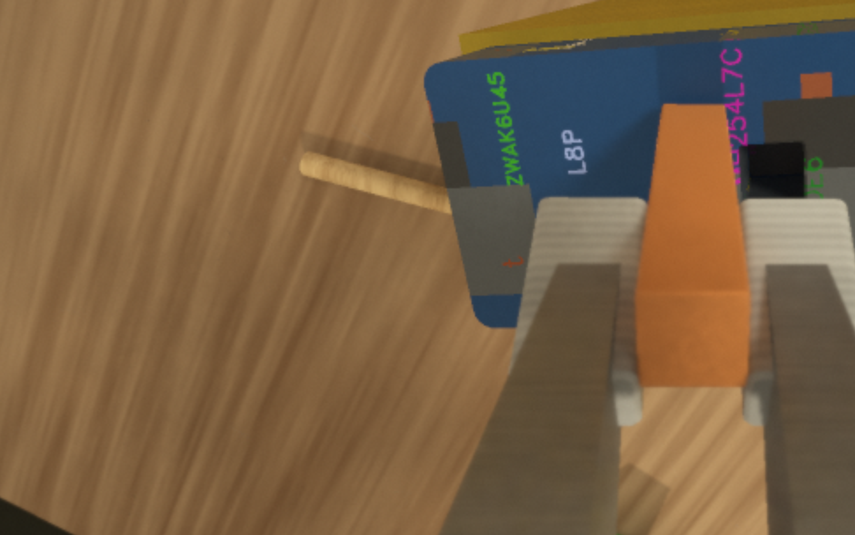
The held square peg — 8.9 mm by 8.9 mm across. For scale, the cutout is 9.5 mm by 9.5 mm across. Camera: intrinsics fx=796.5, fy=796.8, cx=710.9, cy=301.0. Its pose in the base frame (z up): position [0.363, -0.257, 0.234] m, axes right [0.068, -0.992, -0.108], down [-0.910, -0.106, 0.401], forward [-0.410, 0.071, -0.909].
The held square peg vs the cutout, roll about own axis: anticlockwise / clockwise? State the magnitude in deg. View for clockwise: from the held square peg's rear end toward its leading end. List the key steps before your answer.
Across its leading end, its midline runs from [662, 134] to [724, 135]
Matched to the cutout, that would run from [662, 137] to [724, 132]
So it's rolled about 6° clockwise
So: 6° clockwise
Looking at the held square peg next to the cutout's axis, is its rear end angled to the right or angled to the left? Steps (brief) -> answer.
Leading end at [693, 135]
50 mm back along its center line: [693, 299]
If it were straight, that would be at [618, 258]
The difference has a component of 72.1 px to the right
At about 11.41 px/mm, that's 72.1 / 11.41 = 6.3 mm
Its rear end leans asin(6.3 / 50) = 7° that way, so its leading end points to the left
So: Right
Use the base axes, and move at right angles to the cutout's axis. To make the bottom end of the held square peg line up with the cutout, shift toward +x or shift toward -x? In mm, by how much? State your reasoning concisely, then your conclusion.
Move to the right ≈ 11.3 mm, along [0.07, -1.00, 0.00]
Move toward the bottom of the picture ≈ 6.2 mm, along [-1.00, -0.07, 0.00]
x: 11.3 × 0.07 + 6.2 × -1.0 = -5.4 mm
So: 5.4 mm -x
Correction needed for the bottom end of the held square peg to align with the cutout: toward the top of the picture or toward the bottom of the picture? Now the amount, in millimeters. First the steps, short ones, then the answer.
Leading end at [693, 135], cutout at [771, 176]
Gap along the axis ≈ 2.2 mm
Pushed straight in, it lands at [695, 131]
Its miss has a component of 42.2 px toward the top of the picture
Scale that way ≈ 6.77 px/mm
Offset = 42.2 / 6.77 = 6.2 mm
So: 6.2 mm down
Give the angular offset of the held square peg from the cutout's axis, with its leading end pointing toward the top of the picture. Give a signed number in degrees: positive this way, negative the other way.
4
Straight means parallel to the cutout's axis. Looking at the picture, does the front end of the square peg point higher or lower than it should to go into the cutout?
higher
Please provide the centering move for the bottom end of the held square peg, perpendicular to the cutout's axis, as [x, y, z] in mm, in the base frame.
[-5.5, -11.7, 0.0]
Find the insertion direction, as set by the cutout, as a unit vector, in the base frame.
[0.00, 0.00, -1.00]
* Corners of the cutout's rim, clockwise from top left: [737, 145], [803, 142], [805, 205], [742, 208]
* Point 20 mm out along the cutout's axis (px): [765, 217]
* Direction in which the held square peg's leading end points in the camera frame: [-0.02, -0.47, 0.88]
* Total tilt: 8°
